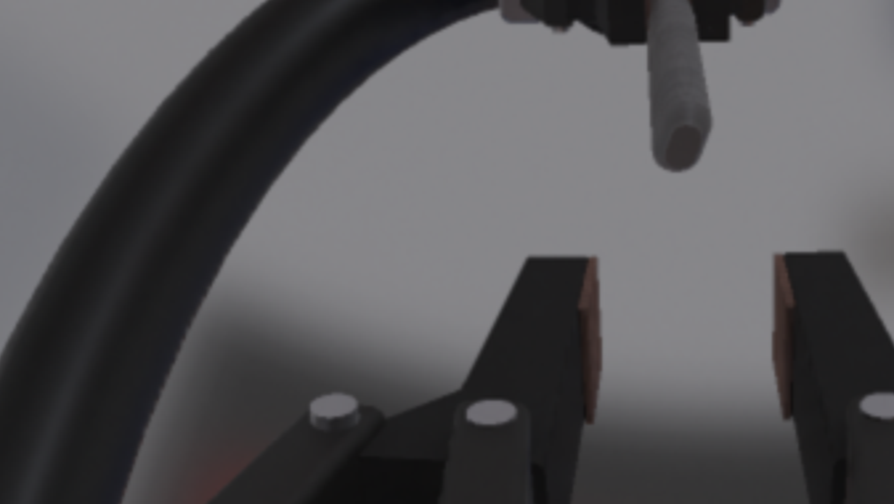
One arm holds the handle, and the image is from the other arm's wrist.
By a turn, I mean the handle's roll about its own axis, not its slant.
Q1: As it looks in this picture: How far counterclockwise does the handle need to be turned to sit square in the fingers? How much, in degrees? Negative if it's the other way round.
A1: 18.9
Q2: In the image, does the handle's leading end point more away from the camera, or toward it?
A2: Toward
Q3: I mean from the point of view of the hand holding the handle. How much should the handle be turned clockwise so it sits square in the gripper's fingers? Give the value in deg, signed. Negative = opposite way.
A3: 18.9
